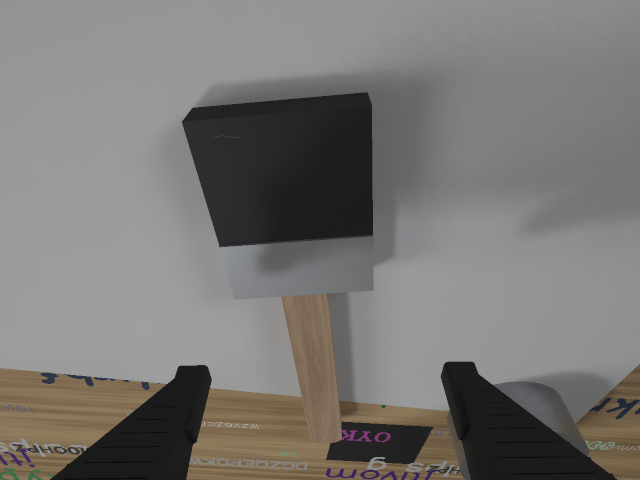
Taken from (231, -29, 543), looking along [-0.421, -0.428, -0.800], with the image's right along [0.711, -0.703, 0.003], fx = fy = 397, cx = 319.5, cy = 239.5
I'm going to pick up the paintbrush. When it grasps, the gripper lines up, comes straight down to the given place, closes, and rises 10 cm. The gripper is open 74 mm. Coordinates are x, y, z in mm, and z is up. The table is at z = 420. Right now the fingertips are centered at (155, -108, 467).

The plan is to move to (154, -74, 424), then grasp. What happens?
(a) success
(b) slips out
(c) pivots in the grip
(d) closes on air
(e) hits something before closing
e
